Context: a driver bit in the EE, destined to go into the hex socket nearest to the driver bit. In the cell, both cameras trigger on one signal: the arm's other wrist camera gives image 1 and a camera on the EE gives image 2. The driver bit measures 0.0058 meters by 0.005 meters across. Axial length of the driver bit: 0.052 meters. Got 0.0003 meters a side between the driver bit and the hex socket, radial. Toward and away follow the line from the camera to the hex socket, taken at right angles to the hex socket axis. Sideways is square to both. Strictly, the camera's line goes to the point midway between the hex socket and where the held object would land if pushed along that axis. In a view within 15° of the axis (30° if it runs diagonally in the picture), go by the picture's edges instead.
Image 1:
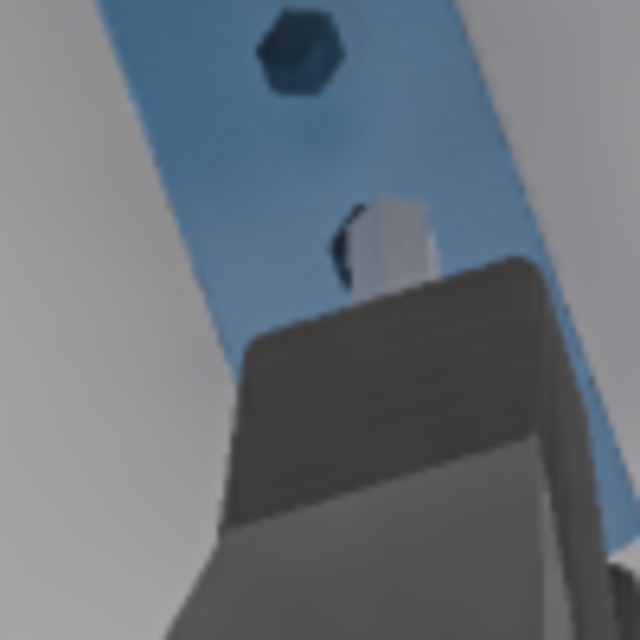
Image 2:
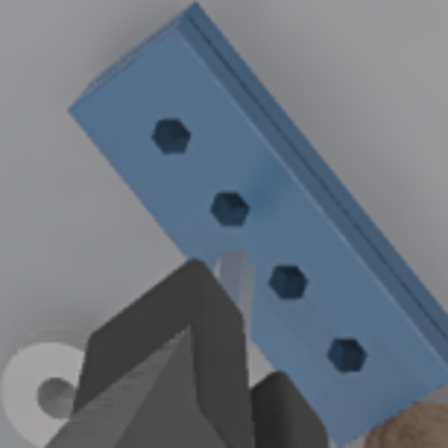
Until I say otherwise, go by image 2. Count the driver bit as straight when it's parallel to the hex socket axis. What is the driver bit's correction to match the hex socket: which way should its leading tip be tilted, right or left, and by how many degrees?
Right, 5 degrees
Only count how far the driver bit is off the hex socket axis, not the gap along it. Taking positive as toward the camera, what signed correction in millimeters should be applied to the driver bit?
+3 mm
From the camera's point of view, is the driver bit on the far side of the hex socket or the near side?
The far side
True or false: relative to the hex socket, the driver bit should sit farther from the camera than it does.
False
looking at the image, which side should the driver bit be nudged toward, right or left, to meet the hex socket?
left
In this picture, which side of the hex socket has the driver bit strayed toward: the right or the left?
It has strayed toward the right.
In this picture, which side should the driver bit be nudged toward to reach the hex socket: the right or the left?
It should be nudged toward the left.
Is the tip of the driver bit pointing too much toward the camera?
No
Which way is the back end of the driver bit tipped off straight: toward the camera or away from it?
The back end is tipped toward the camera.
